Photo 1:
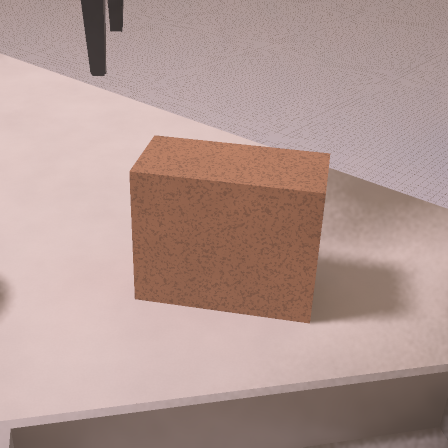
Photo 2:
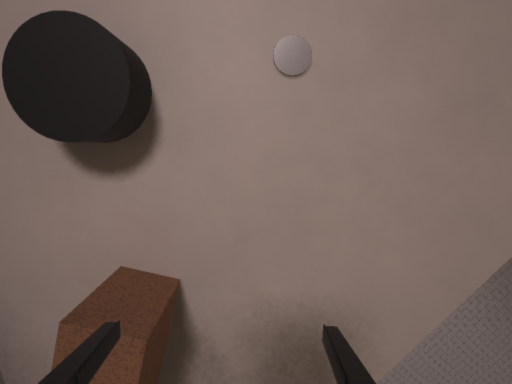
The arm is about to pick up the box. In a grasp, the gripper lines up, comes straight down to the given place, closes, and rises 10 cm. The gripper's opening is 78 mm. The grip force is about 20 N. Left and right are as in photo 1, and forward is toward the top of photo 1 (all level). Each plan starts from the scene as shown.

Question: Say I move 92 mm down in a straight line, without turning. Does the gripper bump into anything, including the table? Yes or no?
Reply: No

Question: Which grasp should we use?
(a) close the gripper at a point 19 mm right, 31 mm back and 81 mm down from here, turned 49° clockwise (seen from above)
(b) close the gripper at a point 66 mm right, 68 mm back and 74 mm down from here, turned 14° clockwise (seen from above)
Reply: (b)

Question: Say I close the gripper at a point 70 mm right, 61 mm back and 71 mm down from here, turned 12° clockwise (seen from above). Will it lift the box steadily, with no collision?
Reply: Yes.

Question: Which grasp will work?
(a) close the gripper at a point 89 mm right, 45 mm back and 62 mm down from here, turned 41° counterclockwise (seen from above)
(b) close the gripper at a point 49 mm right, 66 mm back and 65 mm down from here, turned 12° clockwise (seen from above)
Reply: (b)

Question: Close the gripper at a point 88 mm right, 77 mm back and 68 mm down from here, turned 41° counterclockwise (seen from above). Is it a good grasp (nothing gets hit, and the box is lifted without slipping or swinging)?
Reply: No

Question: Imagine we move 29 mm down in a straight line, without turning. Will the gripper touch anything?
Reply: No.

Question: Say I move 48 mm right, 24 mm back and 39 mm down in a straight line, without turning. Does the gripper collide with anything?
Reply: Yes

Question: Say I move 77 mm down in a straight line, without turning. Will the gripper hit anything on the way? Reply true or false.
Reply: false

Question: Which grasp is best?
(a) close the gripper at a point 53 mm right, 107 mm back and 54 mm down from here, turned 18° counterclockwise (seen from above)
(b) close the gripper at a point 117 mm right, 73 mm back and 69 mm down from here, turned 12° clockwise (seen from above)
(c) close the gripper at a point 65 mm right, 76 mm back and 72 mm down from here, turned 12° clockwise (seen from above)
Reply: (c)

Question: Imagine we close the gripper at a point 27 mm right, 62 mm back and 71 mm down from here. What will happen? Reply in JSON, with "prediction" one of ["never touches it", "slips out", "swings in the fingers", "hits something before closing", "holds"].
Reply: {"prediction": "holds"}

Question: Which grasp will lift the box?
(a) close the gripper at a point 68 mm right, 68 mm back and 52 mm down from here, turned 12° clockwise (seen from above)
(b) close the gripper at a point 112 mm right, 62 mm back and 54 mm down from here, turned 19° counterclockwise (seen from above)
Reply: (a)
